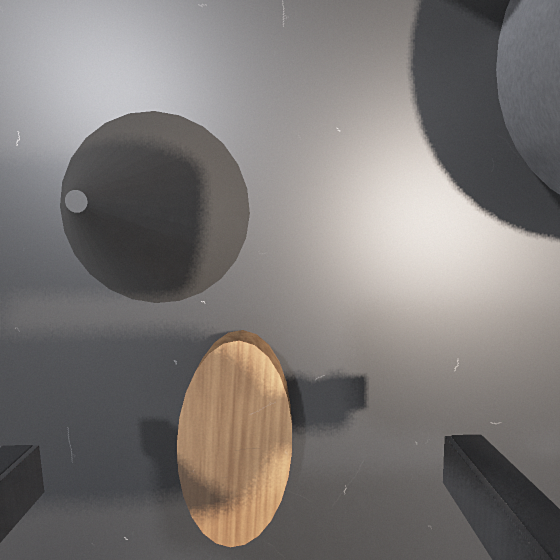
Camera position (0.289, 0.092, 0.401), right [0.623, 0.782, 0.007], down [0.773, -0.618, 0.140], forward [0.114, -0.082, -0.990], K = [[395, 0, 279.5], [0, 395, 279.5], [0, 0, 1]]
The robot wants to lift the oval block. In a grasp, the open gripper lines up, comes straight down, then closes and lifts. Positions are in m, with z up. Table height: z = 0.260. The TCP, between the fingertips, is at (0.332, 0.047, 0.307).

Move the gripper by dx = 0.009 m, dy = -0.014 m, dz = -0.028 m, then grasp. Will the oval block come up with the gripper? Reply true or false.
false

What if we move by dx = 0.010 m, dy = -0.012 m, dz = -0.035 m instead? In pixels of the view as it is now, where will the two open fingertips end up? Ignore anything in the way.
(96, 446) and (390, 439)

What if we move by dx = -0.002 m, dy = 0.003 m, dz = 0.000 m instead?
(45, 456) and (447, 446)

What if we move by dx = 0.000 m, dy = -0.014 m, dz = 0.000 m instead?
(3, 499) and (399, 490)
